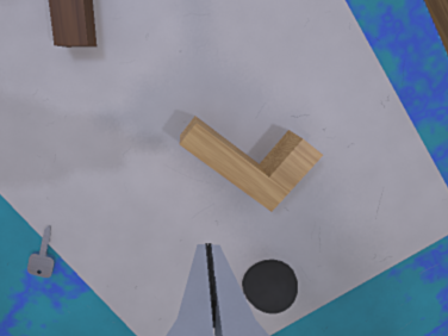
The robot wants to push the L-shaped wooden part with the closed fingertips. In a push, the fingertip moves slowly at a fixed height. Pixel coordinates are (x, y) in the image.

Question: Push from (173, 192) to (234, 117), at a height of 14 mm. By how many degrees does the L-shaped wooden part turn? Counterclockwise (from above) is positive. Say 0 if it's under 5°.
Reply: -44

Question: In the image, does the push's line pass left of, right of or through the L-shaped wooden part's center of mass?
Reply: Left of it

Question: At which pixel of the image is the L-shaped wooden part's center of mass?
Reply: (249, 161)
